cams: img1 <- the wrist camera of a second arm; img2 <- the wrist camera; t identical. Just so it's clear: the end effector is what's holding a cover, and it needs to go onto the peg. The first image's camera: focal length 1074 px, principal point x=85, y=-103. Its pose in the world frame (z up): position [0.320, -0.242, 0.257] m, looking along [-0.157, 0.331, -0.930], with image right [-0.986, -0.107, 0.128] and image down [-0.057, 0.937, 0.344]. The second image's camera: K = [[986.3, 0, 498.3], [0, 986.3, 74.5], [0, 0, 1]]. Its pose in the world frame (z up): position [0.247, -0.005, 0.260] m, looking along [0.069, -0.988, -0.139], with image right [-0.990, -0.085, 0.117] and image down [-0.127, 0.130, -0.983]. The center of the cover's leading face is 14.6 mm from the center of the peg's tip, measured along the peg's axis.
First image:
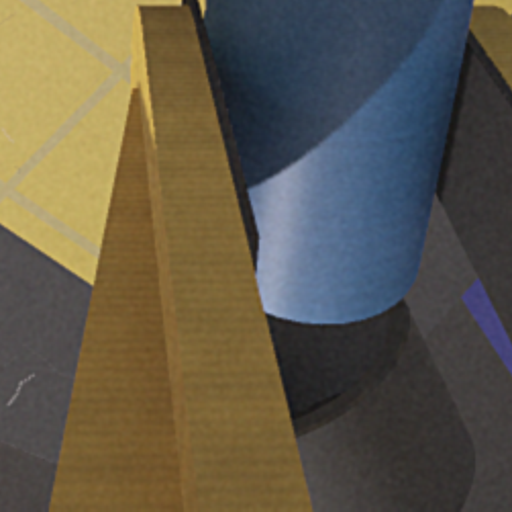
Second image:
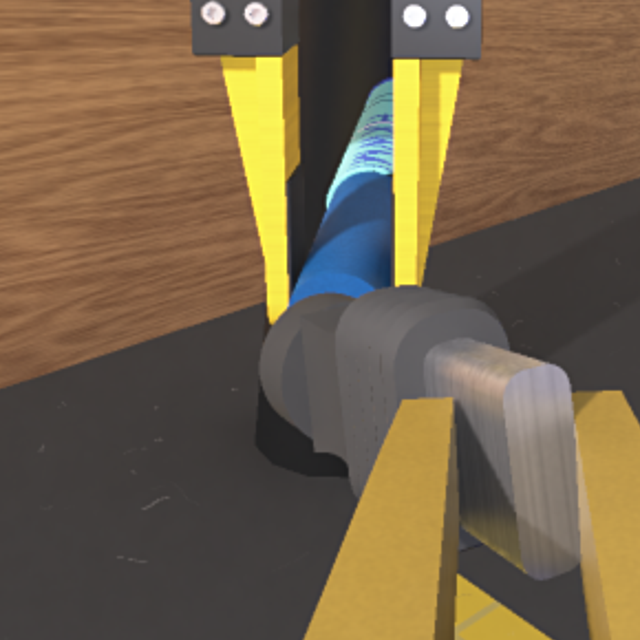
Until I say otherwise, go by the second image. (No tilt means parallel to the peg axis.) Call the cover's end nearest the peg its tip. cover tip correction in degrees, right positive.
20

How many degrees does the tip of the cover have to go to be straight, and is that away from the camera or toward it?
28°, toward the camera

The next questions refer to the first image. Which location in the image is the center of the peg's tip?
x=302, y=232

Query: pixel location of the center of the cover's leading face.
x=286, y=350

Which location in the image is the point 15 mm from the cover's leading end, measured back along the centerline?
x=354, y=486

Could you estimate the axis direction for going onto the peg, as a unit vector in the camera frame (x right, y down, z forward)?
[0.01, -0.89, -0.45]

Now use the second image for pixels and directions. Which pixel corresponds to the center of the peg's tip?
x=337, y=319

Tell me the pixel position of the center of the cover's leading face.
x=325, y=359

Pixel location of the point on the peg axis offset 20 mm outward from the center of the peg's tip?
x=320, y=376

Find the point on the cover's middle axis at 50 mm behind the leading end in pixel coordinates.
x=438, y=416

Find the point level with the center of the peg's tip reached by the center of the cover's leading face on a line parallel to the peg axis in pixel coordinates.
x=337, y=319

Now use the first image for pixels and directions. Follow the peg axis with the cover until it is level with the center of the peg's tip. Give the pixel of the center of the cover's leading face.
x=302, y=232
